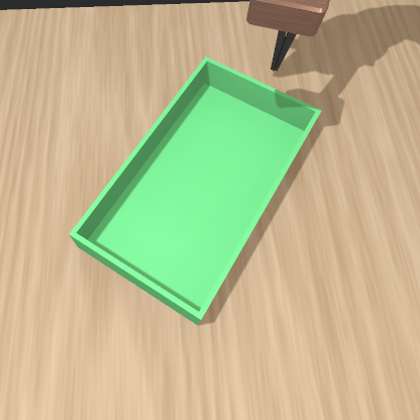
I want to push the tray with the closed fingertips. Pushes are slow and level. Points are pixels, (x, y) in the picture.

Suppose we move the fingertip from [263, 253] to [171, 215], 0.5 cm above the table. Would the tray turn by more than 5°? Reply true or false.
true
